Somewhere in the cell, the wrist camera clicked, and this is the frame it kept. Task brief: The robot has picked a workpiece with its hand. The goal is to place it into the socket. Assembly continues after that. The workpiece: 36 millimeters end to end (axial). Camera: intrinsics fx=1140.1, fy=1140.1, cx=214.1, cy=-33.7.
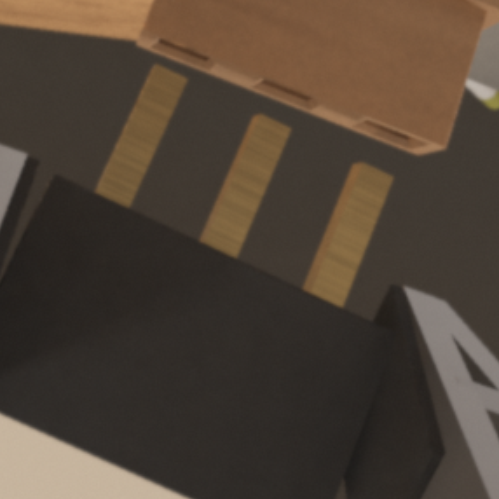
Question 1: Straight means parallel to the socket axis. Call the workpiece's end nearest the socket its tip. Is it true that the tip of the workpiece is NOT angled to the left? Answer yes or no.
yes
